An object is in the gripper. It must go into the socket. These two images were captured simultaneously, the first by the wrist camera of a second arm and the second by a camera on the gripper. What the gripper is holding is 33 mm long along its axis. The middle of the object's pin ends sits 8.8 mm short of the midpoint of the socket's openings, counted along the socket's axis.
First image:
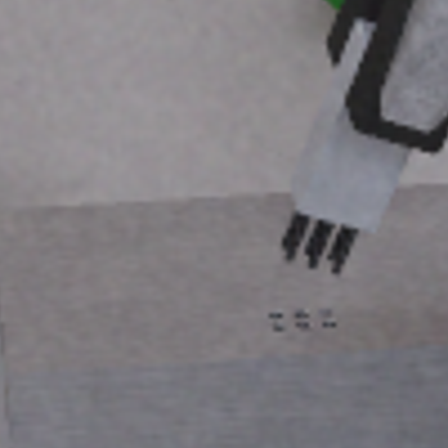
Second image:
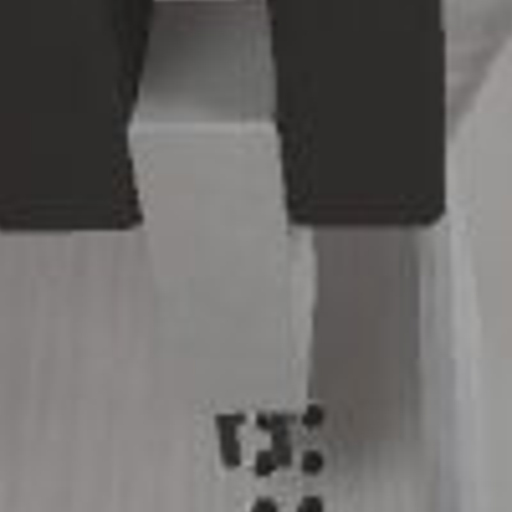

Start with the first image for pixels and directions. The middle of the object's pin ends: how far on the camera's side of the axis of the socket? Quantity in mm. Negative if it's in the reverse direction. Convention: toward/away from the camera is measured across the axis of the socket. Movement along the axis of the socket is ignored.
-0.5
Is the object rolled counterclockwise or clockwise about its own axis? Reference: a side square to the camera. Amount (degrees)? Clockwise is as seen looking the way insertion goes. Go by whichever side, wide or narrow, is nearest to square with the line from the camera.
Unclear from this view: somewhere between 10.0 degrees clockwise and 25.0 degrees counterclockwise. A closer look or another angle would help.
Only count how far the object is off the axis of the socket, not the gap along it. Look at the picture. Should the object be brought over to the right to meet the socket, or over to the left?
left
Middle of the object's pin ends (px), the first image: [309, 260]
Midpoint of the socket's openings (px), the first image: [302, 319]
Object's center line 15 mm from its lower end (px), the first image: [350, 166]
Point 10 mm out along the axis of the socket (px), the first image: [303, 254]
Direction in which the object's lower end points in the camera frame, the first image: [-0.35, 0.73, 0.58]
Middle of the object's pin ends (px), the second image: [261, 417]
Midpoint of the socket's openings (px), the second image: [288, 462]
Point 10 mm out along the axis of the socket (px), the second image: [263, 426]
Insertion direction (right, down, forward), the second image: [0.08, 0.51, 0.86]
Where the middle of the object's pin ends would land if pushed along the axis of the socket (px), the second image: [283, 449]
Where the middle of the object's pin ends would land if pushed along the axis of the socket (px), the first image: [309, 317]
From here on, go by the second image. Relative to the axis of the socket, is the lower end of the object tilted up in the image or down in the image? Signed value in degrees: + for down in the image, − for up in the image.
20.3
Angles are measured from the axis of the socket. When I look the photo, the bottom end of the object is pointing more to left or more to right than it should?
left
